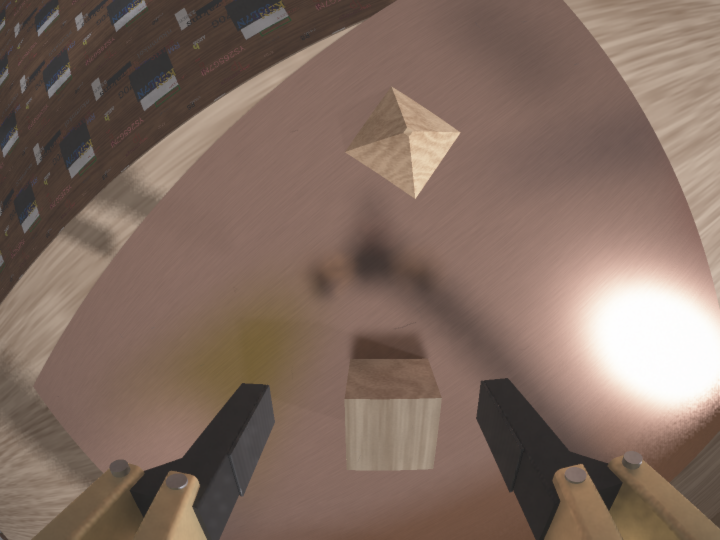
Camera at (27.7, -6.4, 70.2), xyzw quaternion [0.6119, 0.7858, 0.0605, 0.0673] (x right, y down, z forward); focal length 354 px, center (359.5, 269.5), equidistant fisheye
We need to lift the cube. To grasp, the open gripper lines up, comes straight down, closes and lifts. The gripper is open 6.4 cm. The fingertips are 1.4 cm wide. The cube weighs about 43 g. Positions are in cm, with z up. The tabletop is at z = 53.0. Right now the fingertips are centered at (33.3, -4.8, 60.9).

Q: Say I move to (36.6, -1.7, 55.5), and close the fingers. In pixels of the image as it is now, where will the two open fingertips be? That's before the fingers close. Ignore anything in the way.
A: (353, 416) and (481, 410)

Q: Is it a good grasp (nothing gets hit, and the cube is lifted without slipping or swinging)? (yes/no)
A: no

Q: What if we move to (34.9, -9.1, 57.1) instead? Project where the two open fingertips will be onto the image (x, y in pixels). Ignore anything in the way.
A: (198, 359) and (342, 363)

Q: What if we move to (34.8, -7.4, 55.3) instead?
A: (246, 351) and (381, 352)
